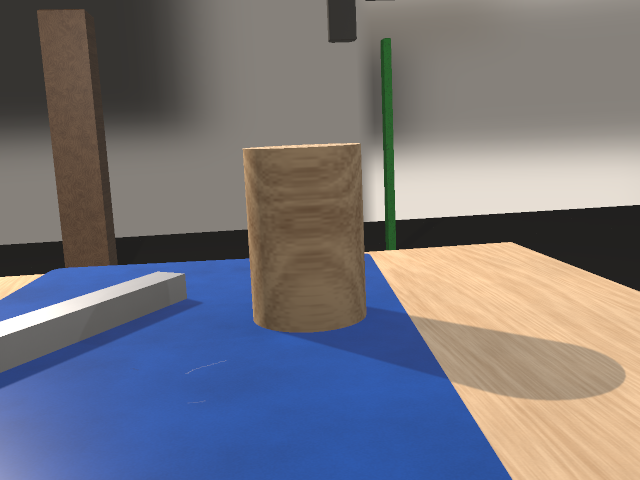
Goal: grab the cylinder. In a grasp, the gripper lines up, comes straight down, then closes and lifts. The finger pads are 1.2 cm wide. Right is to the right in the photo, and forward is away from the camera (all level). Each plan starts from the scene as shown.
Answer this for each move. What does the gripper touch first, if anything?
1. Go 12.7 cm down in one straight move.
Nothing
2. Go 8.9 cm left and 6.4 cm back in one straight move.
Nothing
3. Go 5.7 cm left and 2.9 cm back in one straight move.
Nothing
